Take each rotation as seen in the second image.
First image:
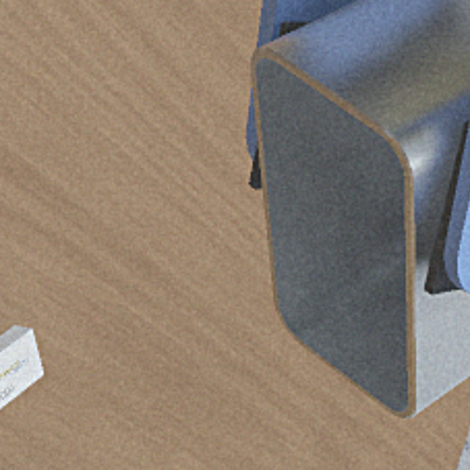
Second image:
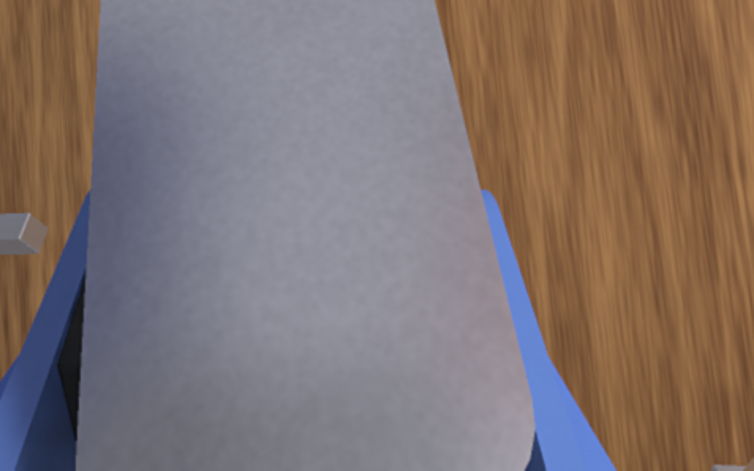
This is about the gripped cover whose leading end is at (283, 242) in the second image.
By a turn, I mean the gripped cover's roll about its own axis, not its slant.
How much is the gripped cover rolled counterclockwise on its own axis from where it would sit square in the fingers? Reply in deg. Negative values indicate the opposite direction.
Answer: 7.6

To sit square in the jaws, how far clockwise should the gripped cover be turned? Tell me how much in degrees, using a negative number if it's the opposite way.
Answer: 7.6
